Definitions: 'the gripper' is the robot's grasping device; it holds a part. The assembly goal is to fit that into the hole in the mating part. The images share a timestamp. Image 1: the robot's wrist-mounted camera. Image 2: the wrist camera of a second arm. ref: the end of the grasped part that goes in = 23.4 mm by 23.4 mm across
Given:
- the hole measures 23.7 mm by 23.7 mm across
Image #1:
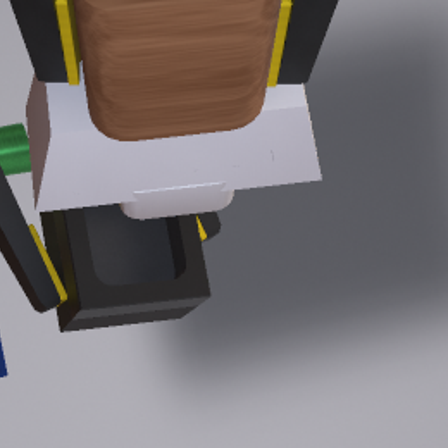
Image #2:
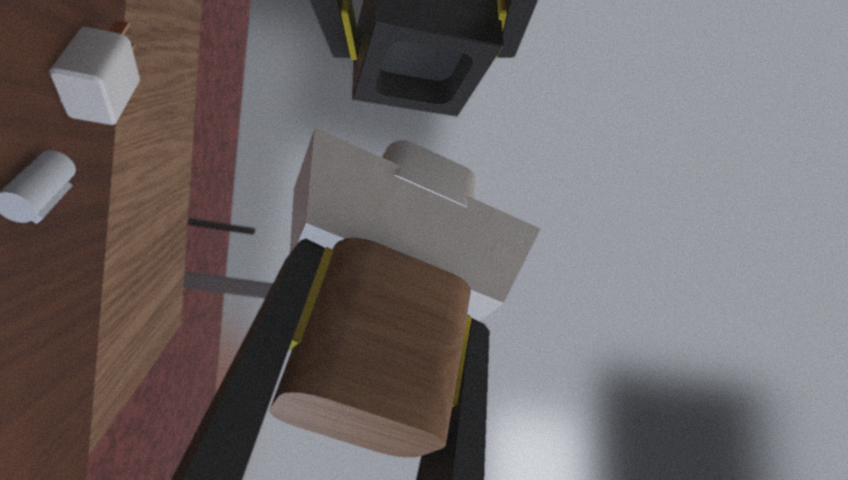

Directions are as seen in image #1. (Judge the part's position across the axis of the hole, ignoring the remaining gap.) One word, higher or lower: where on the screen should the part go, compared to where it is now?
lower
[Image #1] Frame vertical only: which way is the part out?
Toward the top
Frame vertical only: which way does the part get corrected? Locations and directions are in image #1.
Toward the bottom
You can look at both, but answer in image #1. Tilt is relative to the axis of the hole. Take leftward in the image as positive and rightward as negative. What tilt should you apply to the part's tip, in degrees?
18°
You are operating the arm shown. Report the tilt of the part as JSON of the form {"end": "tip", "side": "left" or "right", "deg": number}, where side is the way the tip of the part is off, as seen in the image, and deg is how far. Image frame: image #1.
{"end": "tip", "side": "right", "deg": 18}
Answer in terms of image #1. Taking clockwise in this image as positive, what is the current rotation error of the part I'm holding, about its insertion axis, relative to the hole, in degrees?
+5°
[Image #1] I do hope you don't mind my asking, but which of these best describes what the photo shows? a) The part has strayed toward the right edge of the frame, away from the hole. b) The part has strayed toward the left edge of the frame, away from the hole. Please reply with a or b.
b
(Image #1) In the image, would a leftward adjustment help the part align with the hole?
No
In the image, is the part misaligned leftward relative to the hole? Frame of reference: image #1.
Yes
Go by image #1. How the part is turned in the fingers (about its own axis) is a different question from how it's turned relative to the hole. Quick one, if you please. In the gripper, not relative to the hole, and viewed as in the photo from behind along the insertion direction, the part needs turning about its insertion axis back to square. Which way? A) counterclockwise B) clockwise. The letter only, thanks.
B
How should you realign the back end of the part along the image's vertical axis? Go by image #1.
Tilt it down
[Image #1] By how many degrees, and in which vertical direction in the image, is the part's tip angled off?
8° down
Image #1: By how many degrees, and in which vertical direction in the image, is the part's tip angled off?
8° down
